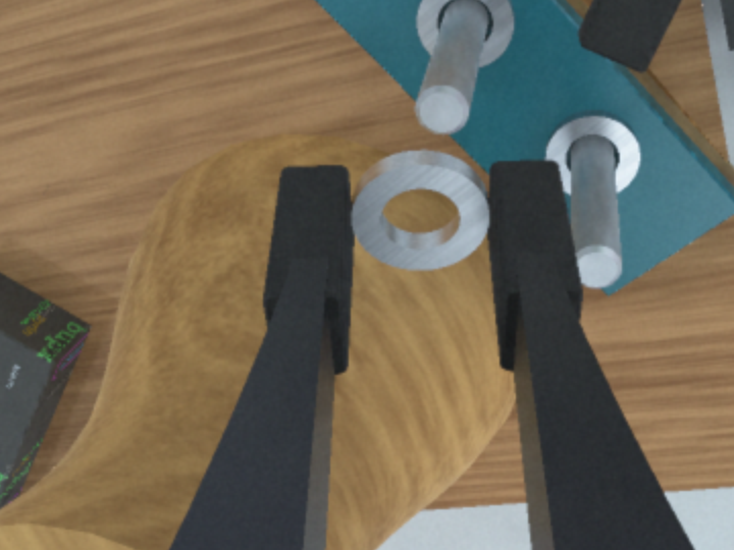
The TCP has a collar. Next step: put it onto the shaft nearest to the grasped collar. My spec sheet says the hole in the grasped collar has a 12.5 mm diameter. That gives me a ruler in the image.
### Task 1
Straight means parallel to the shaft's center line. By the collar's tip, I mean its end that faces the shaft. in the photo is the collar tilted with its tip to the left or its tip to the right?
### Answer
left
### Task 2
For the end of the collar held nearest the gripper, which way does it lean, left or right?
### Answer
right
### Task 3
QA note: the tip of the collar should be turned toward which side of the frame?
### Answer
Right
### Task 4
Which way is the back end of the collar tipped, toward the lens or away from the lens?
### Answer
Away from the lens
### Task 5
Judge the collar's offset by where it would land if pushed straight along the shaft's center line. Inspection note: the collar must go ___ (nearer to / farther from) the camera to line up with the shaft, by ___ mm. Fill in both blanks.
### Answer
Nearer to, 2.3 mm
